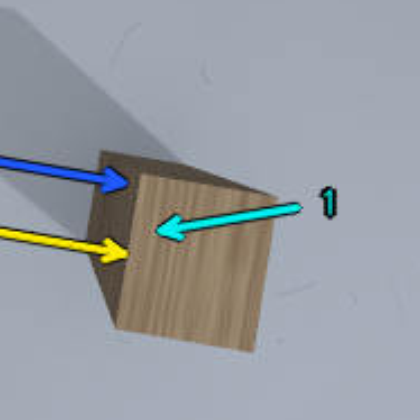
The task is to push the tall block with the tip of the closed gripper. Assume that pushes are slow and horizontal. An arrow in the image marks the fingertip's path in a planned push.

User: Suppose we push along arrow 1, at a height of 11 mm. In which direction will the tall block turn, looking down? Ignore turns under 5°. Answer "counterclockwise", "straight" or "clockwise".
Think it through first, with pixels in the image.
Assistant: The push goes from (297, 207) to (161, 230).
In the image, it goes mostly left.
The center of mass is at (158, 226). Projected to the push's height, it's at (139, 208).
The push's line passes below the center of mass.
Pushing left, below the center of mass, turns it clockwise.
Answer: clockwise
